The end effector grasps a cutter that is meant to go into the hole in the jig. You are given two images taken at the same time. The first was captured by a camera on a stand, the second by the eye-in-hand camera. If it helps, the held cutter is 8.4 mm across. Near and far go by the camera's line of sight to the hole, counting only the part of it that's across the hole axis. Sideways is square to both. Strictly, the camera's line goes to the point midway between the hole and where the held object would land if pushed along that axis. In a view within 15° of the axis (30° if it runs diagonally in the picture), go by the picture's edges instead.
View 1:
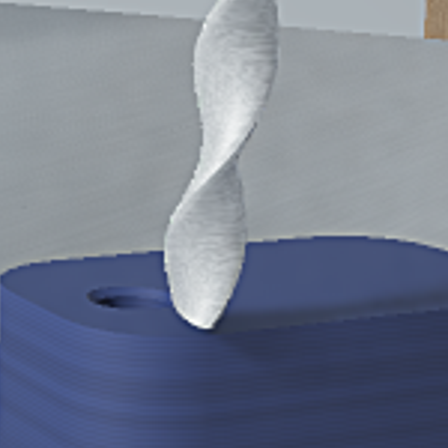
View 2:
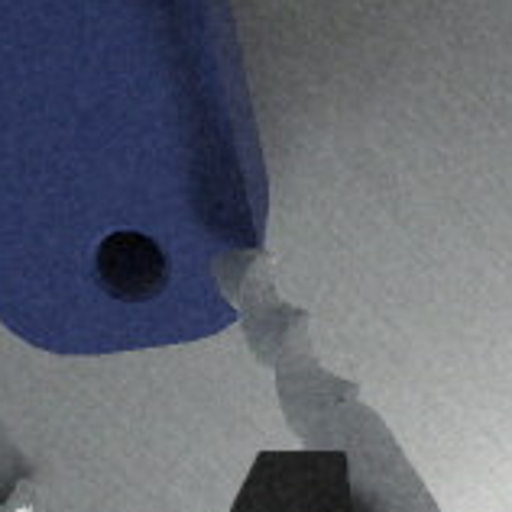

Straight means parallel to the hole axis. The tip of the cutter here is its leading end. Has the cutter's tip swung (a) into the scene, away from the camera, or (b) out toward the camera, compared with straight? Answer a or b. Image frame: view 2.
a
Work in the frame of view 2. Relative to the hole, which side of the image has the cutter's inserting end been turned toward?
Left
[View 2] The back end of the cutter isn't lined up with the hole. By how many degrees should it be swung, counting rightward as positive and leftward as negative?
-13°
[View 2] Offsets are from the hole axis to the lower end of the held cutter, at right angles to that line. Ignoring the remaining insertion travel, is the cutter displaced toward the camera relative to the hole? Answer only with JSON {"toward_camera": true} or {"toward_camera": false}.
{"toward_camera": true}
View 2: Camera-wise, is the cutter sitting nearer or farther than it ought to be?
nearer
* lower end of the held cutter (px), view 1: (193, 309)
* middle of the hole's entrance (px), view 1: (133, 297)
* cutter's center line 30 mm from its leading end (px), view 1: (237, 46)
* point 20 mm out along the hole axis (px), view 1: (138, 123)
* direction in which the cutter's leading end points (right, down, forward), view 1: [-0.08, 0.91, 0.40]
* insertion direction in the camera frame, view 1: [0.00, 0.98, 0.18]
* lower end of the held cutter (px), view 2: (242, 263)
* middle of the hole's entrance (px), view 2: (129, 264)
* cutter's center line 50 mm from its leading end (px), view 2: (336, 426)
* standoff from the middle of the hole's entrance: 0.0023 m
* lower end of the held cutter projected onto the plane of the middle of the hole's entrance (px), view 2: (243, 257)
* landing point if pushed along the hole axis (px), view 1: (192, 330)
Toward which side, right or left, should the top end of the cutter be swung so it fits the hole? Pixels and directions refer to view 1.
left
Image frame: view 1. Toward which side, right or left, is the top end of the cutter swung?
right
